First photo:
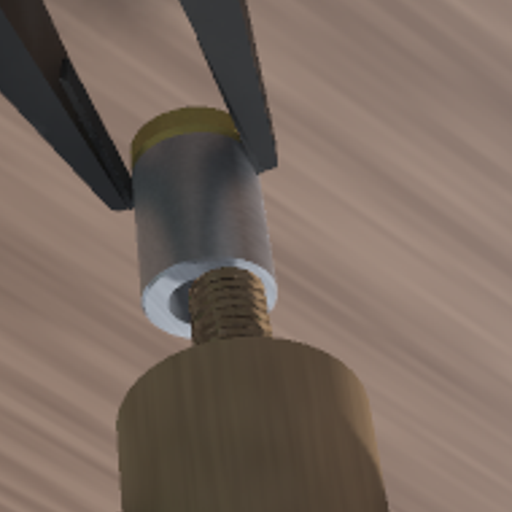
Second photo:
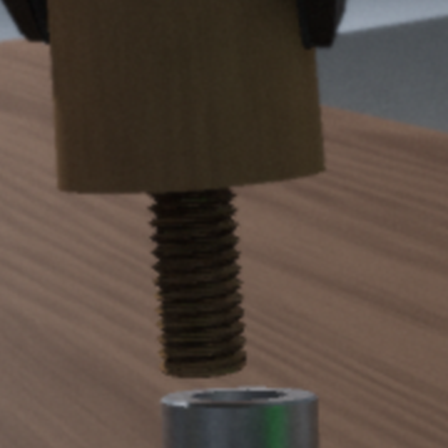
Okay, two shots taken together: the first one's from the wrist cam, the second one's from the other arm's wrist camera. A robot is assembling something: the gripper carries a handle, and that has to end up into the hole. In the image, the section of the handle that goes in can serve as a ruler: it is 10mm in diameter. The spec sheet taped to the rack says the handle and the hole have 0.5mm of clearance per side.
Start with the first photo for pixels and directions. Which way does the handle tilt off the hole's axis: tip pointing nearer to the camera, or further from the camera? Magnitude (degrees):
further, 9°
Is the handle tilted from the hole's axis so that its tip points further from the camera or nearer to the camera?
further
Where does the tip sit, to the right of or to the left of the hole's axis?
right
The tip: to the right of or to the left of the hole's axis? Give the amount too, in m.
right, 0.002 m
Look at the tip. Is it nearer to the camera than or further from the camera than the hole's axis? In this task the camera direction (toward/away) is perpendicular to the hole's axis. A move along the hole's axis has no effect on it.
nearer
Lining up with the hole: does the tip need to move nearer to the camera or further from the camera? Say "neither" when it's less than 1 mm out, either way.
further
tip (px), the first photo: [226, 293]
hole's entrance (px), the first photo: [209, 301]
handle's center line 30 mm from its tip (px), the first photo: [251, 490]
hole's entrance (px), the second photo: [238, 395]
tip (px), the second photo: [203, 368]
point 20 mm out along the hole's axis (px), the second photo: [233, 220]
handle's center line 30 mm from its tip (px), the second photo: [184, 93]
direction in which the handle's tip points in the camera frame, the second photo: [0.08, 0.98, 0.16]
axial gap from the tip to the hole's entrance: 0.004 m
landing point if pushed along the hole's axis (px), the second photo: [204, 401]
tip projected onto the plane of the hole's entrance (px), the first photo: [223, 269]
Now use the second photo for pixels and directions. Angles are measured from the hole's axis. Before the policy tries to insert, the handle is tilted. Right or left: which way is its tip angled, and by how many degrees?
Right, 2 degrees
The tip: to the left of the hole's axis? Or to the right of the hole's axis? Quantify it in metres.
left, 0.004 m
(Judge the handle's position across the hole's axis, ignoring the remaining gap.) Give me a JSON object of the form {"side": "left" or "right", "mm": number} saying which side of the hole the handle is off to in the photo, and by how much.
{"side": "left", "mm": 4}
